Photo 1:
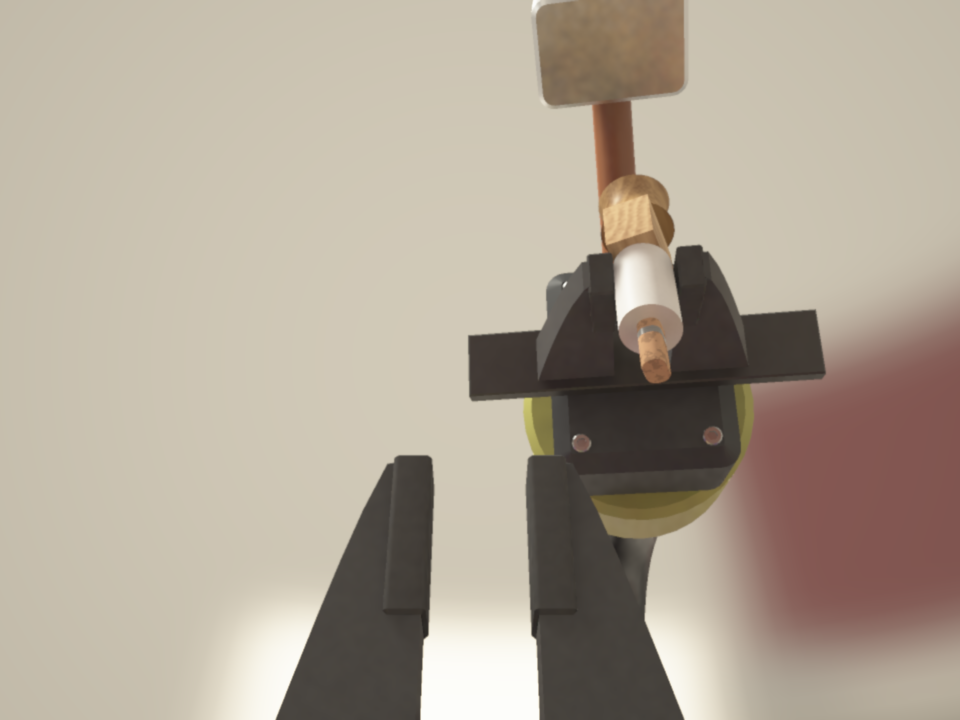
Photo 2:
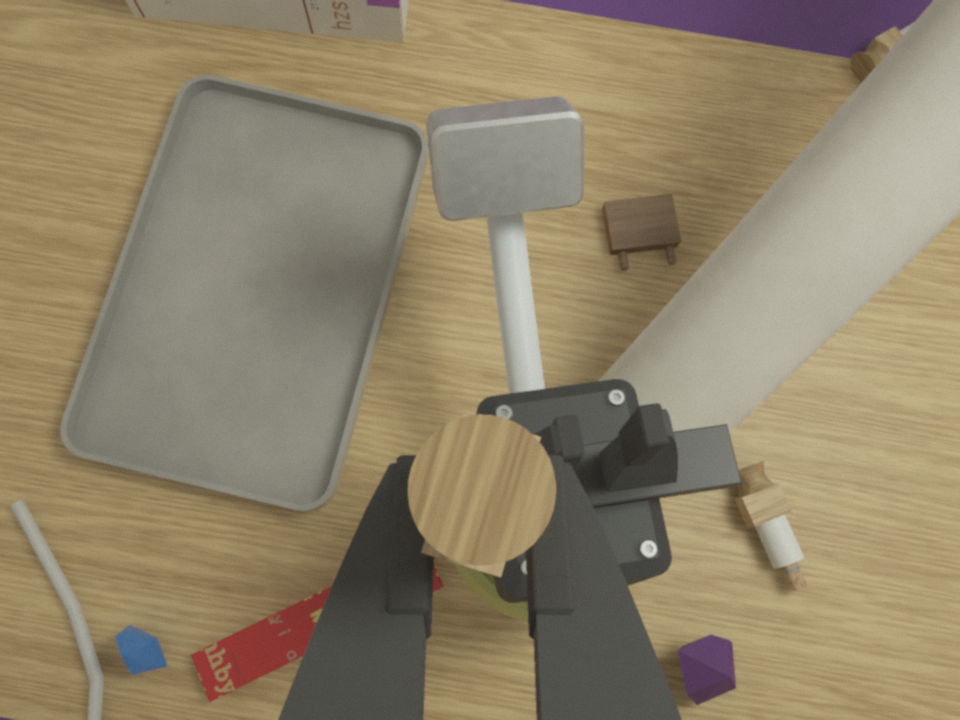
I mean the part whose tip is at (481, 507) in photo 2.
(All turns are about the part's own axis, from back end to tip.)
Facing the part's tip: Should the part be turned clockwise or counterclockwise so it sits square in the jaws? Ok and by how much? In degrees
16.7° clockwise
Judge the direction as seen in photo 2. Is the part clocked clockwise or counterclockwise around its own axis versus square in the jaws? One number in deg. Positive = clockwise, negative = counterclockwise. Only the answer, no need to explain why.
16.7
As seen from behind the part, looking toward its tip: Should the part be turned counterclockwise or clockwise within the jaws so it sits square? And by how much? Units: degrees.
16.7° counterclockwise
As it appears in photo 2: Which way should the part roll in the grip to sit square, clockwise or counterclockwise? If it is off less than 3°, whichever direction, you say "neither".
Counterclockwise
